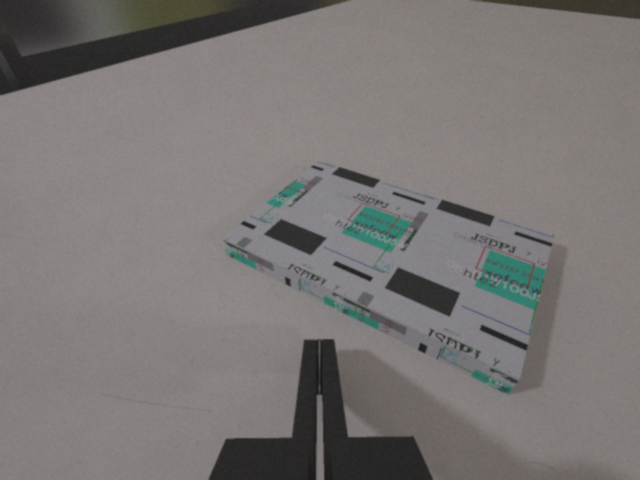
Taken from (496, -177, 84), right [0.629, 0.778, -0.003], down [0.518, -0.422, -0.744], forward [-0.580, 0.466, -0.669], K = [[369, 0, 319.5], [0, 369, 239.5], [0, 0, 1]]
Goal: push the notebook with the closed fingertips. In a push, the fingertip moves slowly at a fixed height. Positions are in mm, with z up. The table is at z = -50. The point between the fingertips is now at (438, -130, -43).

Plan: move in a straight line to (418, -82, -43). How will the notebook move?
It slides along with almost no turn.
